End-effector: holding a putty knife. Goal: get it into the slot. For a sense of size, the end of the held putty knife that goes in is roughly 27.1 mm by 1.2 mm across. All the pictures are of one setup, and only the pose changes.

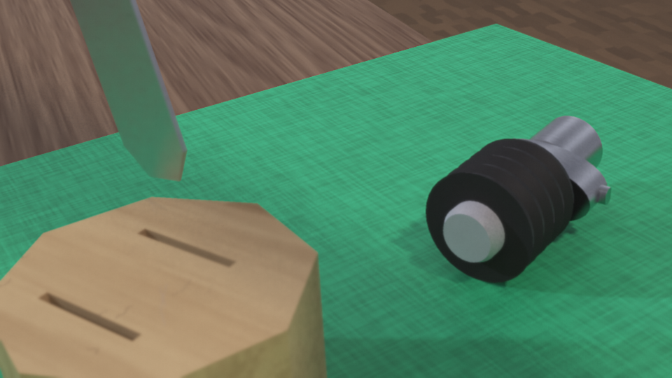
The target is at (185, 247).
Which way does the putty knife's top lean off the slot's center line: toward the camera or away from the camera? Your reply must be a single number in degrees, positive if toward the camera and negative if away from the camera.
-10.9

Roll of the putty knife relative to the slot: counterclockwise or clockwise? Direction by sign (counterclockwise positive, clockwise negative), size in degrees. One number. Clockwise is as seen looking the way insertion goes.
-10.9

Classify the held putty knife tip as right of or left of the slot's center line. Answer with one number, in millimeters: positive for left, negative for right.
2.2

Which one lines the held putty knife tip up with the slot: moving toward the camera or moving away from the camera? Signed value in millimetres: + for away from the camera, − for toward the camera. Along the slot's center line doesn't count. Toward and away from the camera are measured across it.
-16.6
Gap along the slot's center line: 9.8 mm

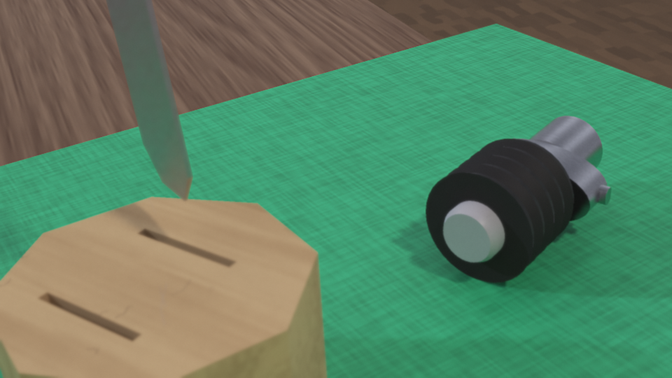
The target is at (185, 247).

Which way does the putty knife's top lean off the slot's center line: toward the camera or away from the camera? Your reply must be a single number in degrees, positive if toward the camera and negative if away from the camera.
-4.0

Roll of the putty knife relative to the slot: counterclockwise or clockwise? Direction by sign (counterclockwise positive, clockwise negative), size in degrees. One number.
-24.1

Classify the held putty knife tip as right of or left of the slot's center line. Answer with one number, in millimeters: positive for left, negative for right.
0.5

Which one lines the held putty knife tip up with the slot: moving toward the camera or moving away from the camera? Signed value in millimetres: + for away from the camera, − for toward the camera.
-3.0
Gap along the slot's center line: 13.3 mm

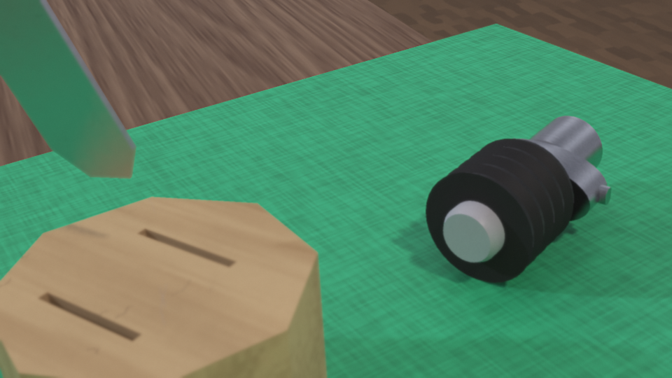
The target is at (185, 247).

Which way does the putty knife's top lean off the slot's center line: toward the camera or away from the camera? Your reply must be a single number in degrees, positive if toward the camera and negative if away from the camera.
0.5

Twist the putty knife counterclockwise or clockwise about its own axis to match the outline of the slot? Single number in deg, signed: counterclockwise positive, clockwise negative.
-2.6

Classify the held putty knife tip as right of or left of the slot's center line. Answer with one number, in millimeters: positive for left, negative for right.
13.5
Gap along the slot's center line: 19.9 mm

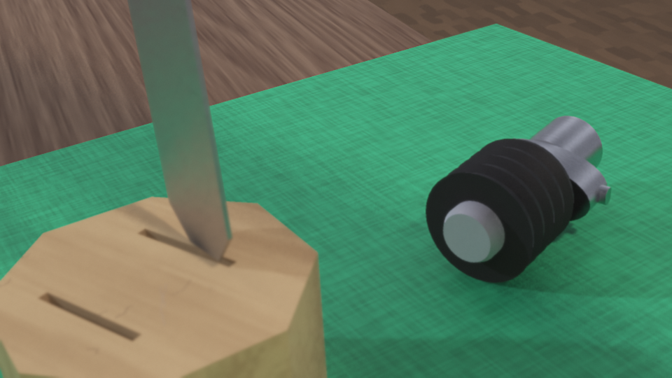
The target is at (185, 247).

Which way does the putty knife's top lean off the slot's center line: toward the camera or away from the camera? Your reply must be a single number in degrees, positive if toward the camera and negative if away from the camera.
-4.8

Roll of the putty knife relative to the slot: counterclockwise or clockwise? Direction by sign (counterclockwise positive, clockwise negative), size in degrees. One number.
-18.8

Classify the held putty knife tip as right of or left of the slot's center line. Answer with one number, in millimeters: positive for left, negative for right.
-4.3

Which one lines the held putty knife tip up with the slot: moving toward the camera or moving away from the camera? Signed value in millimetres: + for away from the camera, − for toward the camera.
4.5
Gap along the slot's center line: 1.1 mm

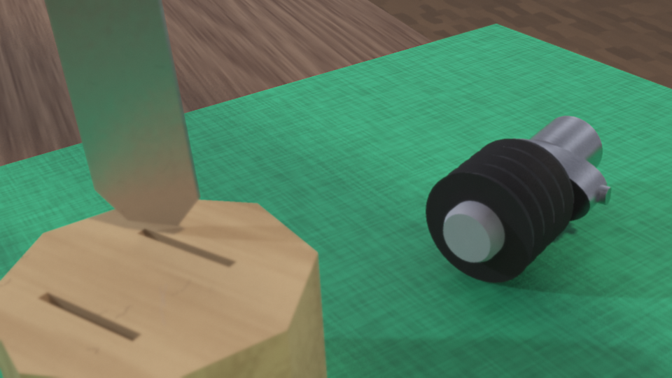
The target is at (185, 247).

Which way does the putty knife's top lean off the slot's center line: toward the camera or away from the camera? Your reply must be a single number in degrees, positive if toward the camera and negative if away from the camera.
0.2

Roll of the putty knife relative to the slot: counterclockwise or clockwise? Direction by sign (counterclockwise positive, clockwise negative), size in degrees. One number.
15.7

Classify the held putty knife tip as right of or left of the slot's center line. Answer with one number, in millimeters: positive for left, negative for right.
6.3

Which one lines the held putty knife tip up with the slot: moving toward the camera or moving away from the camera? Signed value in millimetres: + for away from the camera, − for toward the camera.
-8.0
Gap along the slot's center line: 3.3 mm

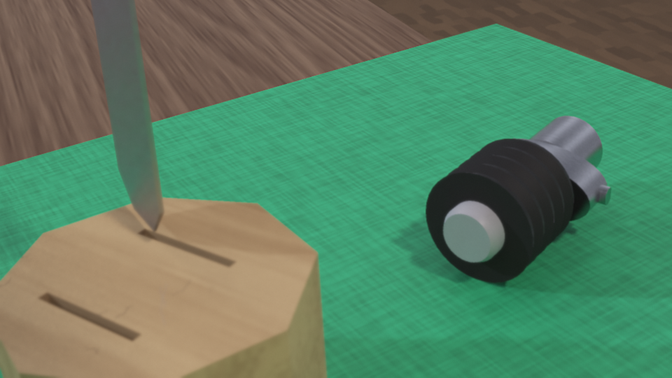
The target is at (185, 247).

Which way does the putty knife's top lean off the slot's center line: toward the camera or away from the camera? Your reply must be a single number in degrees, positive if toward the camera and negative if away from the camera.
-1.4

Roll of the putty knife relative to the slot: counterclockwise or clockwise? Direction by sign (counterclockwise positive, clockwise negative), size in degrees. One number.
-24.5

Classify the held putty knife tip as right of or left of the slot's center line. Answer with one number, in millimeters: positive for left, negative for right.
8.2

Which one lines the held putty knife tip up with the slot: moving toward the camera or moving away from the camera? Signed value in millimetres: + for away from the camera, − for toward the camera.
-11.2
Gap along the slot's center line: 2.6 mm

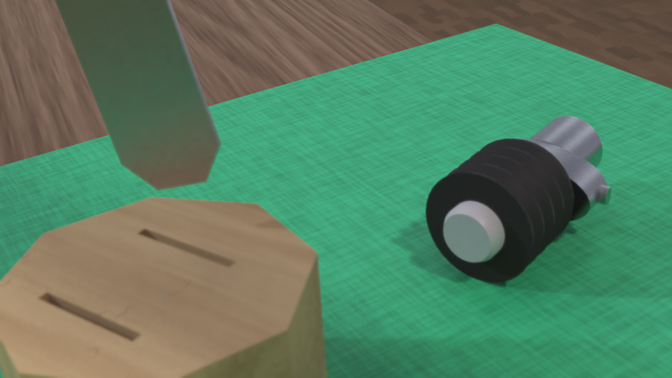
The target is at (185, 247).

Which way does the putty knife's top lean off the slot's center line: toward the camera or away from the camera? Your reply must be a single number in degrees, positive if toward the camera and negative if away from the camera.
-12.4

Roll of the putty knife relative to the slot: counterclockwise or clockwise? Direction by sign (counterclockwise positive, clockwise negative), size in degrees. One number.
16.1

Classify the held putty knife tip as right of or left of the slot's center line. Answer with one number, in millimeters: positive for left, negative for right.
-1.4

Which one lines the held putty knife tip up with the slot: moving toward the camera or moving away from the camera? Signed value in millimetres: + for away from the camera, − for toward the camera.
-7.5
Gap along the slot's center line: 12.0 mm
